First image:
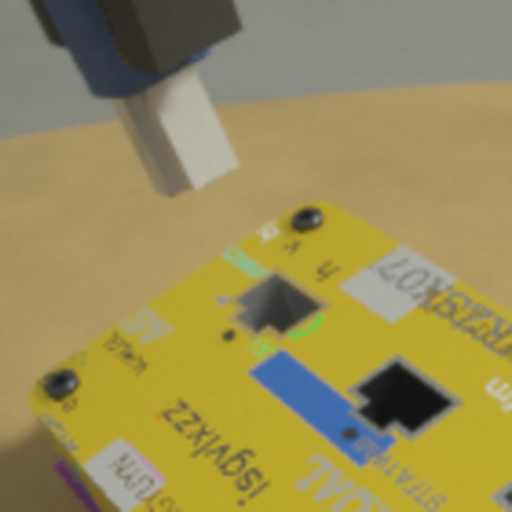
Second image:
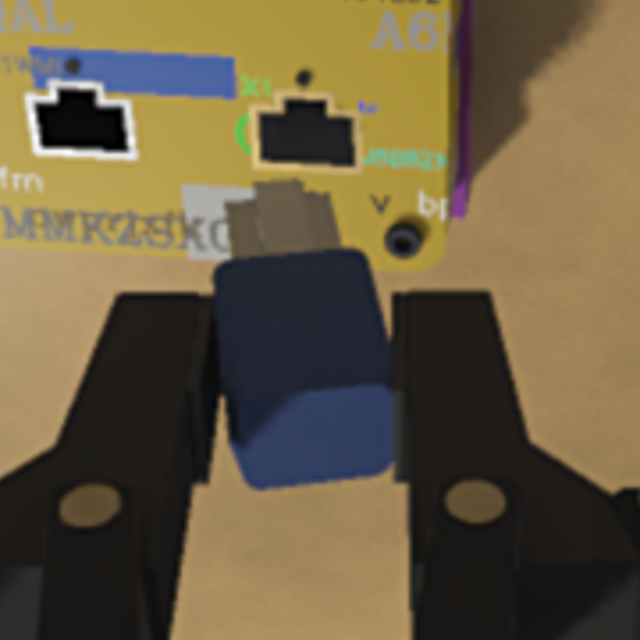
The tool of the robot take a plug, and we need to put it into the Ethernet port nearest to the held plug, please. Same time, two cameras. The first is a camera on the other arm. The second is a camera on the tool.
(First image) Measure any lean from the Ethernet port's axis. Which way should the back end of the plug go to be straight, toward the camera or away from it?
Toward the camera, by 16°.
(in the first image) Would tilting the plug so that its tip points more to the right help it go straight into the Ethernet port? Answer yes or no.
no
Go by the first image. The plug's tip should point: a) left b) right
a
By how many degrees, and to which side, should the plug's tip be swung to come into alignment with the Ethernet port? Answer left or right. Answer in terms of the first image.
5 degrees, left
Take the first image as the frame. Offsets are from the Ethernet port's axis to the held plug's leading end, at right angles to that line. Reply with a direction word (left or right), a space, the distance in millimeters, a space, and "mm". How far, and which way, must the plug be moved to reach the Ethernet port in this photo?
right 4 mm
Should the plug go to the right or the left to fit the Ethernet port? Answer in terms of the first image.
It should go to the right.
